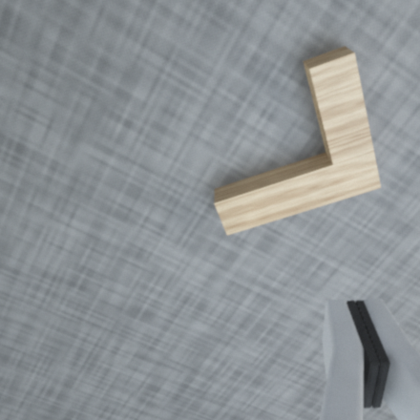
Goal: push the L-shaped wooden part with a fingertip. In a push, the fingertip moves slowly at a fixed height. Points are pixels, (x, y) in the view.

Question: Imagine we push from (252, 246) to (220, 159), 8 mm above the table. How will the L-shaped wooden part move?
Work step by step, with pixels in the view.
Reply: In the view, it goes mostly up.
The center of mass is at (310, 160).
The push's line passes left of the center of mass.
Pushing up, left of the center of mass, turns it clockwise.
Answer: It slides, and turns clockwise by about 40° (seen from above).
